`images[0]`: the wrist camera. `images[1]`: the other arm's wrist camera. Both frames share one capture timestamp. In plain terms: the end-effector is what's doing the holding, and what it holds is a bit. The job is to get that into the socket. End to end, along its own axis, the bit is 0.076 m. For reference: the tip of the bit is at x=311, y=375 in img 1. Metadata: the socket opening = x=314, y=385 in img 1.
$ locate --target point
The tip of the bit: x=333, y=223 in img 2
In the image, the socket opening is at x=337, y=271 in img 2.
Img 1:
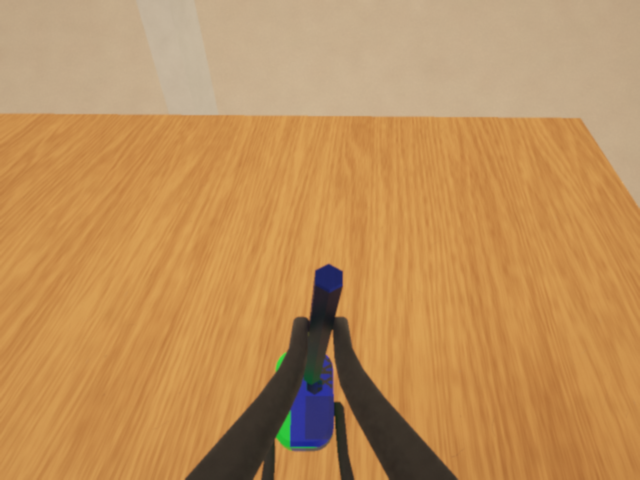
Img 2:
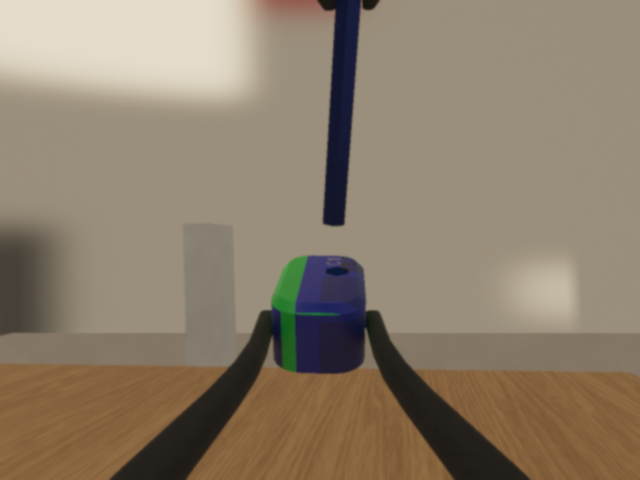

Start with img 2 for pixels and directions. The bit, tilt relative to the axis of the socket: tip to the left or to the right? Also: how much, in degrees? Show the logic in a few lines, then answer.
Tip at x=333, y=223
30 mm back along its center line: x=342, y=93
If it were straight, that would be at x=333, y=93
The difference has a component of 8.5 px to the right
At about 4.5 px/mm, that's 8.5 / 4.5 = 1.9 mm
Its tail end leans asin(1.9 / 30) = 4° that way, so its tip points to the left
So: 4° left

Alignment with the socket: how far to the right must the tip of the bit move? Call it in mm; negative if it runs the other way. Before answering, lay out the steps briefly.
Tip at x=333, y=223, socket at x=337, y=271
Gap along the axis ≈ 12.0 mm
Pushed straight in, it lands at x=333, y=270
Its miss has a component of 3.5 px to the left
Scale that way ≈ 4.02 px/mm
Offset = 3.5 / 4.02 = 0.9 mm
So: +0.9

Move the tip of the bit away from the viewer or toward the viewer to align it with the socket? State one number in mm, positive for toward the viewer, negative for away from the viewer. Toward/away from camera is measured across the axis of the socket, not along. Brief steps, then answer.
Tip at x=333, y=223, socket at x=337, y=271
Gap along the axis ≈ 12.0 mm
Pushed straight in, it lands at x=333, y=270
Its miss has a component of 1.2 px away from the viewer
Scale that way ≈ 1.47 px/mm
Offset = 1.2 / 1.47 = 0.8 mm
So: +0.8

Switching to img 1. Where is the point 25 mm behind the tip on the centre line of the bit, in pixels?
x=315, y=354

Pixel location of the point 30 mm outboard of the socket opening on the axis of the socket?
x=313, y=364

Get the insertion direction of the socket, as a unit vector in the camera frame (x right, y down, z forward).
[0.00, 0.49, 0.87]

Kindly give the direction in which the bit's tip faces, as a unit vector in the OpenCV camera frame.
[-0.06, 0.50, 0.86]

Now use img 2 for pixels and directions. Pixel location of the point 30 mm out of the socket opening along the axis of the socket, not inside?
x=337, y=148

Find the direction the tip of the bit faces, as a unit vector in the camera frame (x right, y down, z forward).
[-0.06, 0.96, 0.29]

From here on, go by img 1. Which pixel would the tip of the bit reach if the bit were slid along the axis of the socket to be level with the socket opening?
x=312, y=383
